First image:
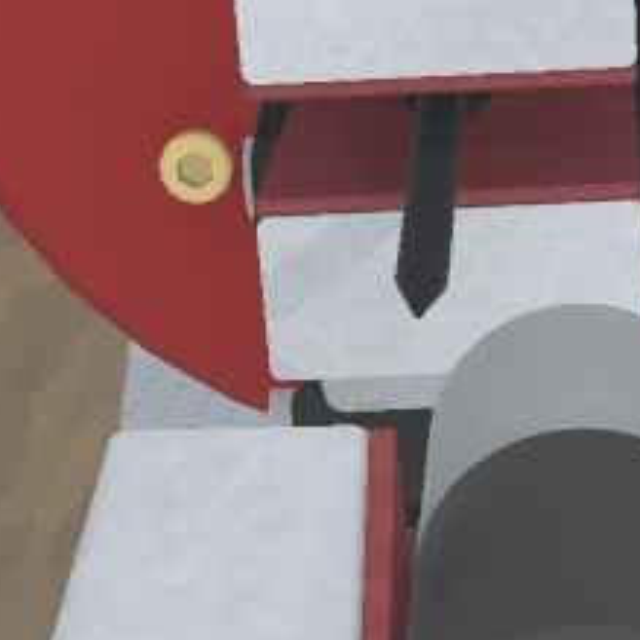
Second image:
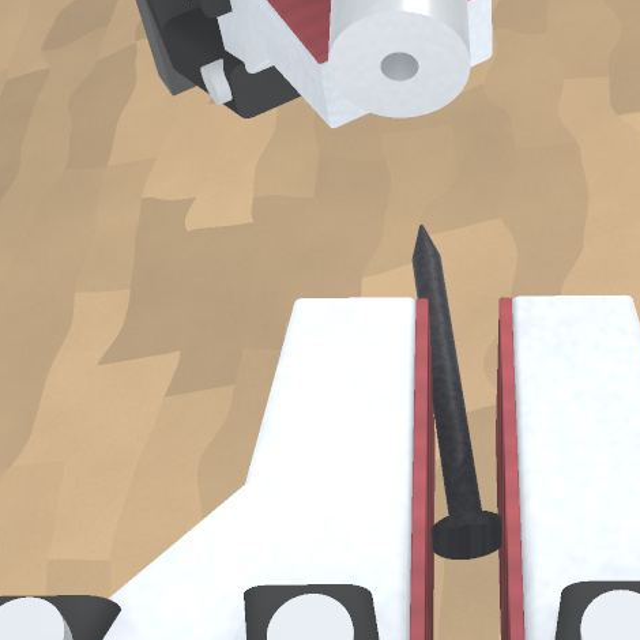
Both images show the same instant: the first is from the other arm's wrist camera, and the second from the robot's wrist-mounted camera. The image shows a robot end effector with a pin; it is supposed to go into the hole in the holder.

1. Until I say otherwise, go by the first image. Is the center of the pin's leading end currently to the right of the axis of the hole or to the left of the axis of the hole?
left
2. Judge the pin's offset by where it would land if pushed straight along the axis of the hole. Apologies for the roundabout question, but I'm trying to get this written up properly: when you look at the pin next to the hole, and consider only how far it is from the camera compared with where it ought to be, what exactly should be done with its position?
Move it farther from the camera
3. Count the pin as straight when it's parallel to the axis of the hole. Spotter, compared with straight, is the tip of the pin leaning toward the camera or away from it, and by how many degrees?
Away from the camera, 6°
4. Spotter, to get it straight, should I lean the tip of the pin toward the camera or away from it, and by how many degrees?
Toward the camera, 6°
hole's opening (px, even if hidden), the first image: (580, 445)
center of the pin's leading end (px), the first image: (417, 314)
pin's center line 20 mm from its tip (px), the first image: (438, 129)
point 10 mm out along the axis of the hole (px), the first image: (578, 350)
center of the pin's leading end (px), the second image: (421, 226)
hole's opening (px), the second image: (399, 66)
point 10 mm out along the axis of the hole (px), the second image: (399, 157)
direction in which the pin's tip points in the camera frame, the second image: [-0.14, -0.78, 0.60]
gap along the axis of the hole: 11.3 mm
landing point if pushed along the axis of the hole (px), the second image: (420, 124)
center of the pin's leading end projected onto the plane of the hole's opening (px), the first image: (403, 419)
